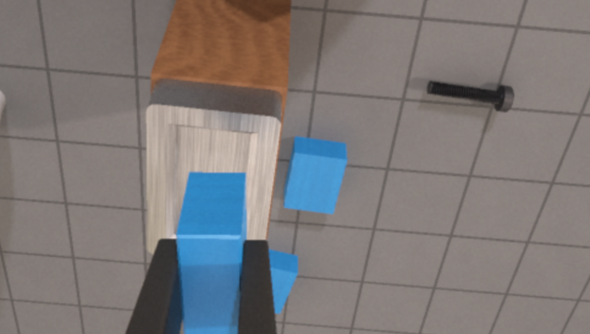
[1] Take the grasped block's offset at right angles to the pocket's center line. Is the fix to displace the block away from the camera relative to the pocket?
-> Yes

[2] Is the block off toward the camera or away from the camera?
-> toward the camera

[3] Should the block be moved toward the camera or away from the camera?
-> away from the camera

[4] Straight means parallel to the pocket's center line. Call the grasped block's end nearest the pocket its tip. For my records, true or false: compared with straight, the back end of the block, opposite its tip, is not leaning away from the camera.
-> True

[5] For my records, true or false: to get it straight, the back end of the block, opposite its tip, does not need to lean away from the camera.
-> False

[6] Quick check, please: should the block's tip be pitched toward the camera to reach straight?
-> Yes

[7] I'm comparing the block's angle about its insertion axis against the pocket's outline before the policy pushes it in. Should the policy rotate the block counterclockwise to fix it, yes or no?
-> No.

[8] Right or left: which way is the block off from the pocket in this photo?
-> It's off to the right.
